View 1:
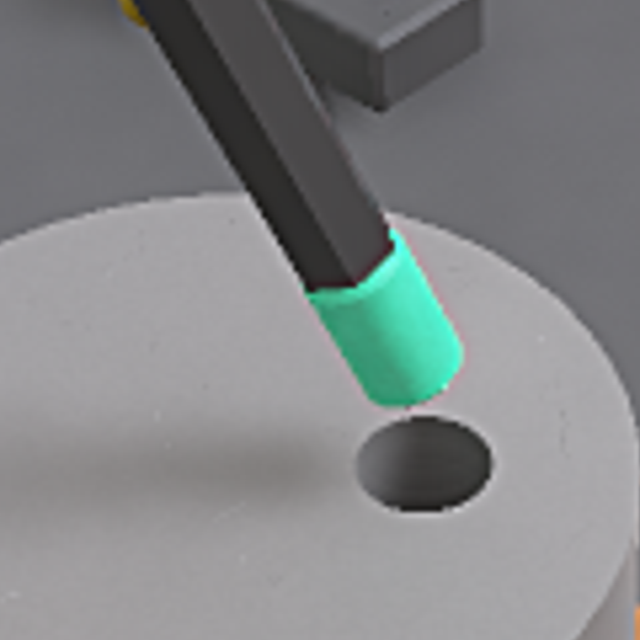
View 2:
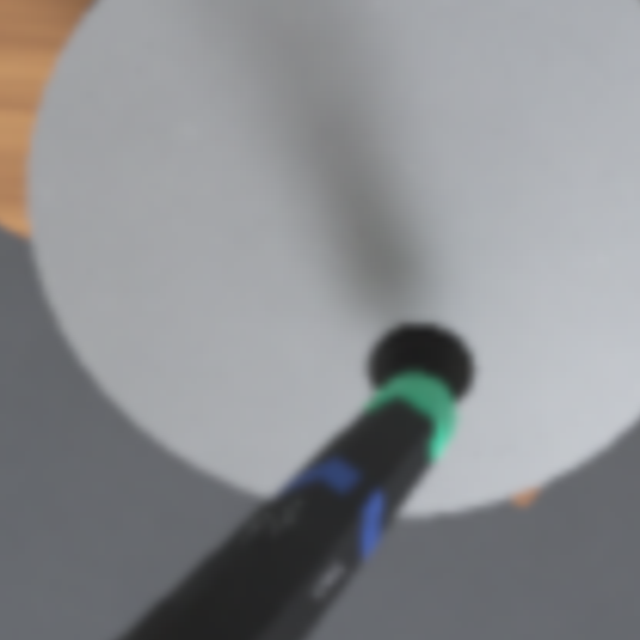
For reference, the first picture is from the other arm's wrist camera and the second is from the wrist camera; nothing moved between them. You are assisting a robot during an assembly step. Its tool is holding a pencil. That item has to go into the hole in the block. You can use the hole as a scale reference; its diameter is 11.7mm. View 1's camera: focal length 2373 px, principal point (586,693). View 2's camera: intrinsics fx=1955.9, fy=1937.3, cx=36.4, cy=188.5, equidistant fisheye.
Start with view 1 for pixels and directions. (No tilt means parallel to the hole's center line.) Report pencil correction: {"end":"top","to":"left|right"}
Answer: {"end":"top","to":"right"}

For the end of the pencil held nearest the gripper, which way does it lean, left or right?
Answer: left
